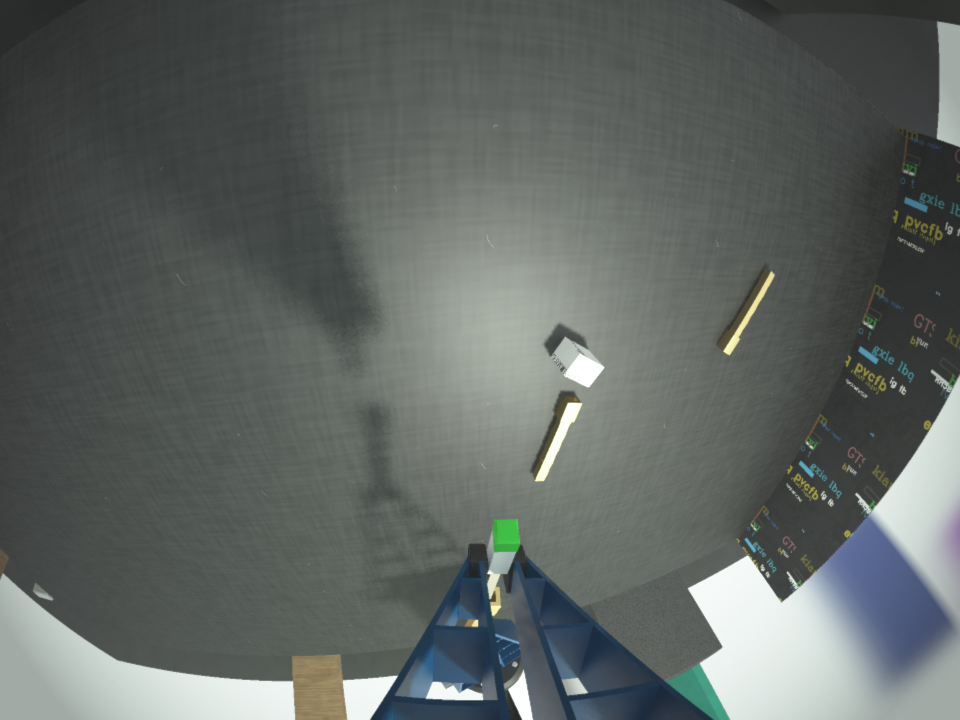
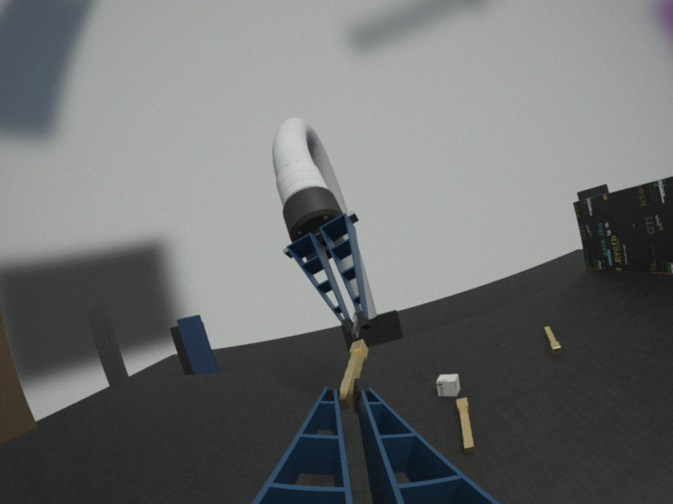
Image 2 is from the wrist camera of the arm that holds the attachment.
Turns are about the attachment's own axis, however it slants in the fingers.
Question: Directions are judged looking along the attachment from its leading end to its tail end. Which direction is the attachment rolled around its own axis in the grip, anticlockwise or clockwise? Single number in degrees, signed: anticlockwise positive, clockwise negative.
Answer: -32.3
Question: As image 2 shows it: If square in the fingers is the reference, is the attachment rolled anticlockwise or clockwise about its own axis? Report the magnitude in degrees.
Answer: anticlockwise, 32.3 degrees
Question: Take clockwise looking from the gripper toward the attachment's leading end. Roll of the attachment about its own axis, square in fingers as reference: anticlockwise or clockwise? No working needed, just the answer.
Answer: anticlockwise
